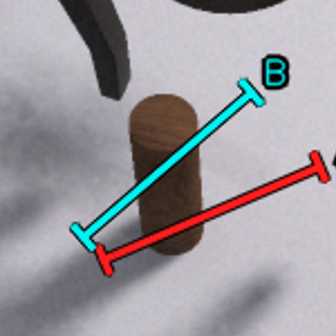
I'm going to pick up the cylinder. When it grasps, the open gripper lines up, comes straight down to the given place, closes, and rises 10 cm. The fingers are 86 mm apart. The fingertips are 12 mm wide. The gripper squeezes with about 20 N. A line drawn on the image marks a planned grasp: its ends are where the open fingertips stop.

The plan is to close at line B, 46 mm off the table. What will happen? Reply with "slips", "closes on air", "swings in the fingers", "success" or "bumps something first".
success
